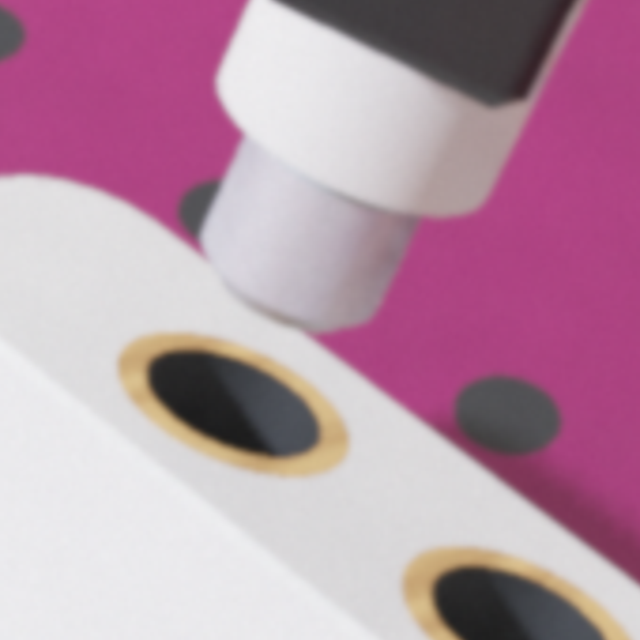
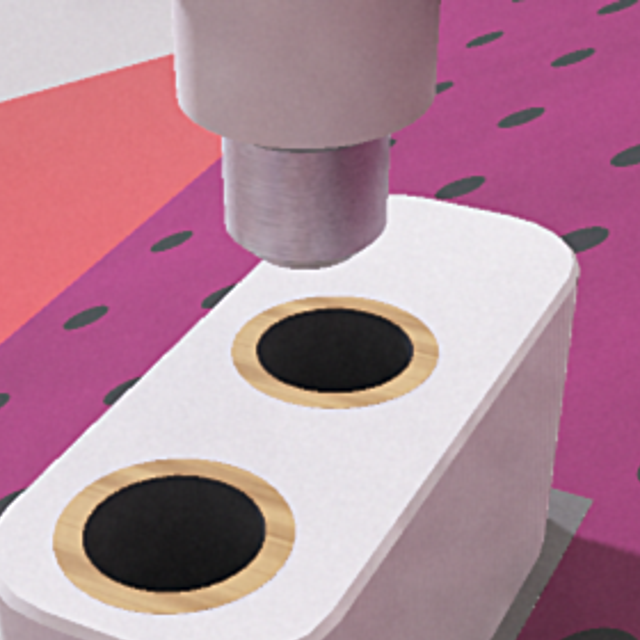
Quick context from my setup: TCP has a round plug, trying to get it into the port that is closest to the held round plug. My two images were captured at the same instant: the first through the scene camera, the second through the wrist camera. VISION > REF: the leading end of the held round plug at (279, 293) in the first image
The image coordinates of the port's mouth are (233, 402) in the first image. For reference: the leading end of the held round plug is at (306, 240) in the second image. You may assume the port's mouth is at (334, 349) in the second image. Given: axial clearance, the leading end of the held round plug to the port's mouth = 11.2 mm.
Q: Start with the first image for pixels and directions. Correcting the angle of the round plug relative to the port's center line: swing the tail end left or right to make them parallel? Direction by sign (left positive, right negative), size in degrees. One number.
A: 2

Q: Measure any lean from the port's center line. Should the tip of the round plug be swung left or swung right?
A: It should be swung right.

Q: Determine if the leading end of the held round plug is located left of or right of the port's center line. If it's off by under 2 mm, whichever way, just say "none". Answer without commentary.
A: none

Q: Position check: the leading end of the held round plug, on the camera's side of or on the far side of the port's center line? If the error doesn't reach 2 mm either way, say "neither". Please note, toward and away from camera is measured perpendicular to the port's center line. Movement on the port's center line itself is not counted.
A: camera's side
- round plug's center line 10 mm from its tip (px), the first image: (332, 179)
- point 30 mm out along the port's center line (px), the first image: (382, 60)
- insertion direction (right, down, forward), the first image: [-0.34, 0.77, 0.54]
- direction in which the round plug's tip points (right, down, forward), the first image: [-0.36, 0.76, 0.54]
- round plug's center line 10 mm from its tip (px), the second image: (305, 134)
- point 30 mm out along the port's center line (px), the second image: (338, 29)
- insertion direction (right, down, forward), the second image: [0.03, 0.77, 0.64]
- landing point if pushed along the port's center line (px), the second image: (306, 349)
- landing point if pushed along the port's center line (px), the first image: (225, 416)
